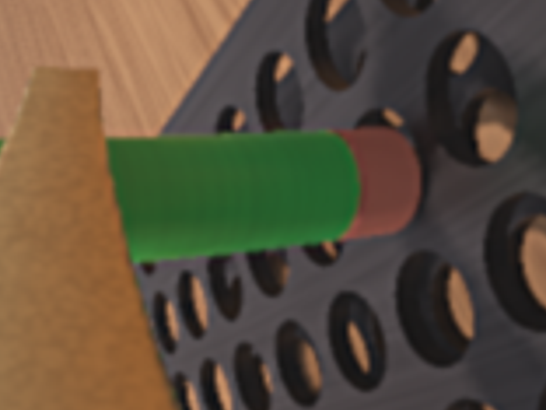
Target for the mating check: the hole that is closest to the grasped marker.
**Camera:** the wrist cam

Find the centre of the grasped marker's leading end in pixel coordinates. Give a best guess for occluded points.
(389,179)

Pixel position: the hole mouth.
(382,166)

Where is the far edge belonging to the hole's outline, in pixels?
(350,173)

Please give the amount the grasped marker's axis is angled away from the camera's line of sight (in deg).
49

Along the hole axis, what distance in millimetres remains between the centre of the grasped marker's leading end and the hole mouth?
1.0 mm

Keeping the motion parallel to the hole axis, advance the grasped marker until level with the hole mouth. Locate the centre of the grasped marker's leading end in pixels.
(394,178)

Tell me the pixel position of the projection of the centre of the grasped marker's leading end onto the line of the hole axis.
(377,168)

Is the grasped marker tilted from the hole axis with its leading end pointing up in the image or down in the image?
Down

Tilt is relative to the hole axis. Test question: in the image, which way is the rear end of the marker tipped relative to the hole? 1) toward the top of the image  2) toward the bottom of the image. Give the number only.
1

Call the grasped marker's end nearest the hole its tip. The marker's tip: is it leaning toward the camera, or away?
away

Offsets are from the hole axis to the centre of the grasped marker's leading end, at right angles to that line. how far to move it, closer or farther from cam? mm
farther, 2.4 mm

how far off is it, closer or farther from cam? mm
closer, 2.4 mm
